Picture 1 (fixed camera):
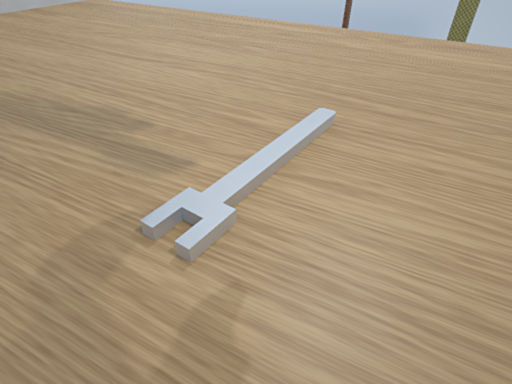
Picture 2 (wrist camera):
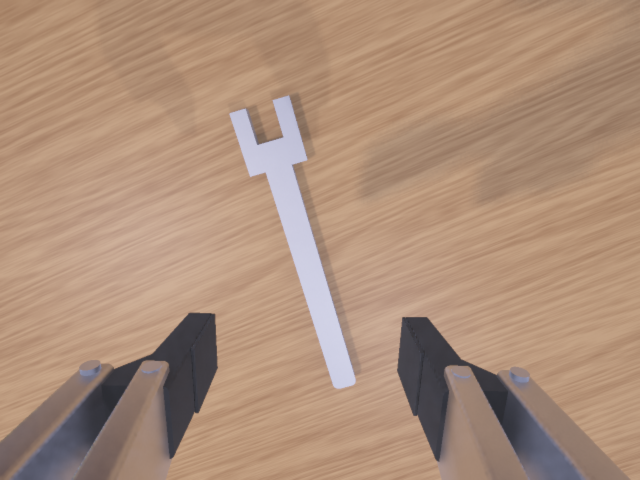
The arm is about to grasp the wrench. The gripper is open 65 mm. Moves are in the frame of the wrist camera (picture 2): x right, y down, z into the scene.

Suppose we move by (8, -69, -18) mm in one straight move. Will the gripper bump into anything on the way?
No

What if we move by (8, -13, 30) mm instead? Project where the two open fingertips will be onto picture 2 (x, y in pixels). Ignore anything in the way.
(255, 292) and (403, 295)

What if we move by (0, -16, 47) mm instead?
(244, 280) and (378, 283)
